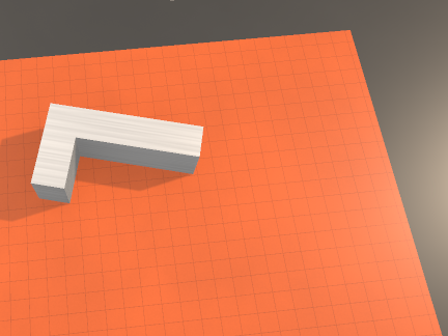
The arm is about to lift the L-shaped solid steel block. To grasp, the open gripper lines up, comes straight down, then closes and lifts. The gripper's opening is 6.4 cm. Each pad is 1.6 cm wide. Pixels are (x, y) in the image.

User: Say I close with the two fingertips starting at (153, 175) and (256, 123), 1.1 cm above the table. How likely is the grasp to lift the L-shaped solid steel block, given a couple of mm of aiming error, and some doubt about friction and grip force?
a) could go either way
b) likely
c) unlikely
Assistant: c
